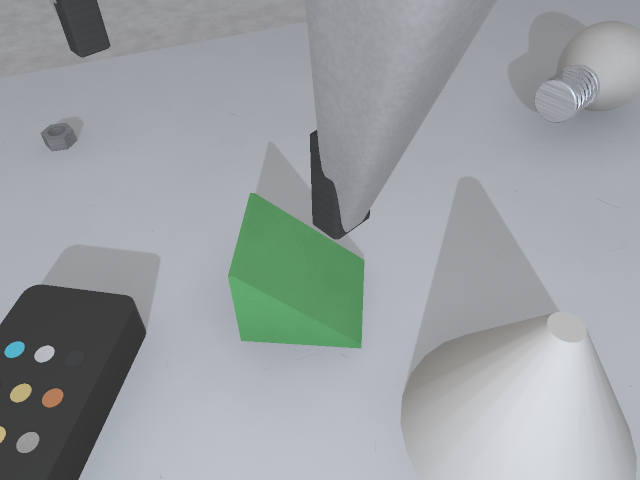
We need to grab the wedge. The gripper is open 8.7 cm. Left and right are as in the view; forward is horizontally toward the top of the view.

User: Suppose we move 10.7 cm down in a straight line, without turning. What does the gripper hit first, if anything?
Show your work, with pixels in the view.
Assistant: Path of the gripper's tip: (191, 118) to (245, 373)
Height above the table: 12.4 cm to 1.6 cm
Nothing is in the way.
Answer: Nothing
